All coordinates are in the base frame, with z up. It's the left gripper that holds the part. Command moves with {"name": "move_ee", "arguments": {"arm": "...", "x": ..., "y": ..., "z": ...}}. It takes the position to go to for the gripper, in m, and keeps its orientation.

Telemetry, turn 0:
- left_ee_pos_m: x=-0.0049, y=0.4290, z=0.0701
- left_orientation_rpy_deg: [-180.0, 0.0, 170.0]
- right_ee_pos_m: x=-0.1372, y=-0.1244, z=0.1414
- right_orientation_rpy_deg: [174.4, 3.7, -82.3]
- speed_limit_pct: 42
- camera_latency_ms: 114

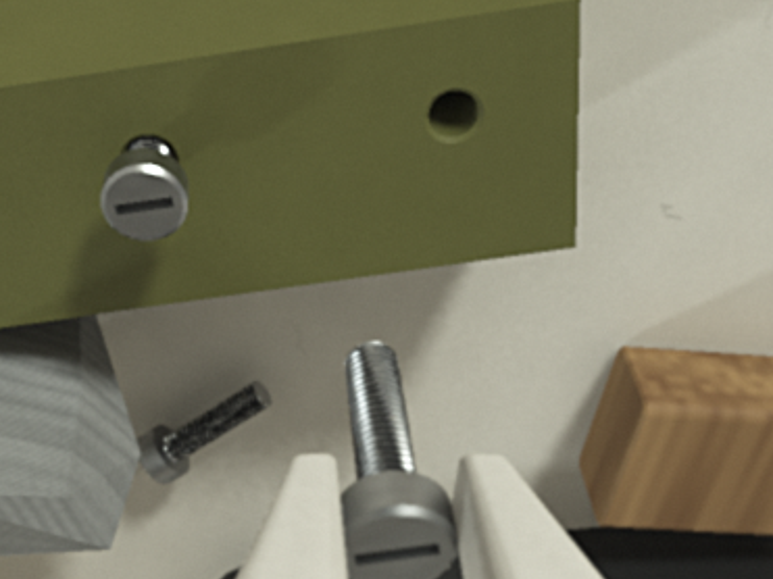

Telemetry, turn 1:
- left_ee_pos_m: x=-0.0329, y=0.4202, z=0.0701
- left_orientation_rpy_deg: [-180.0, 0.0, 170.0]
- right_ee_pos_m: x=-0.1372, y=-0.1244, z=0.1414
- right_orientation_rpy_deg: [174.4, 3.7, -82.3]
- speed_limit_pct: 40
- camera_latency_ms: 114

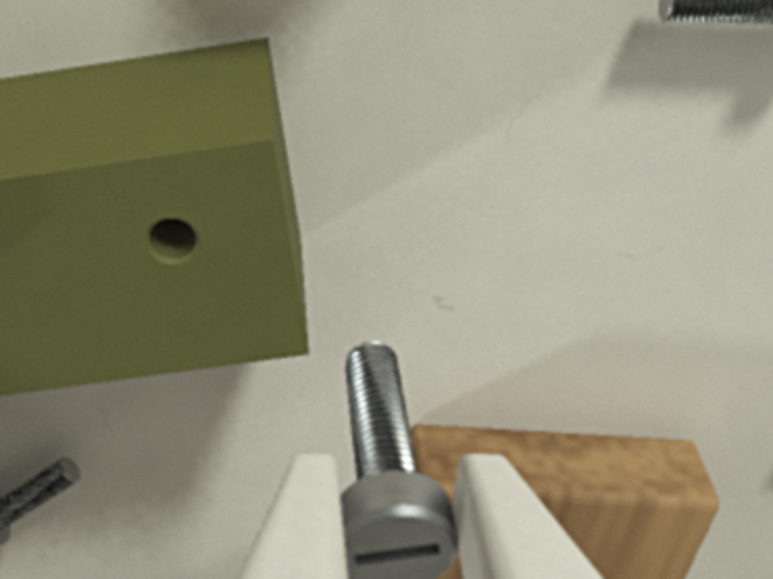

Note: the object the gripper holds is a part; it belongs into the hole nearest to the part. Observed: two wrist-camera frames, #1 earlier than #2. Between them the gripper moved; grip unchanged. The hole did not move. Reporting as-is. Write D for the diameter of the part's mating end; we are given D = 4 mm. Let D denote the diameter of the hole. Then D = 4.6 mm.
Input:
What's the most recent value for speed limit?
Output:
40%
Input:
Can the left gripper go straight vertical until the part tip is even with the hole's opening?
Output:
{"name": "move_ee", "arguments": {"arm": "left", "x": -0.0329, "y": 0.4202, "z": 0.0386}}
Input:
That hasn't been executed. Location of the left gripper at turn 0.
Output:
x=-0.0049, y=0.4290, z=0.0701
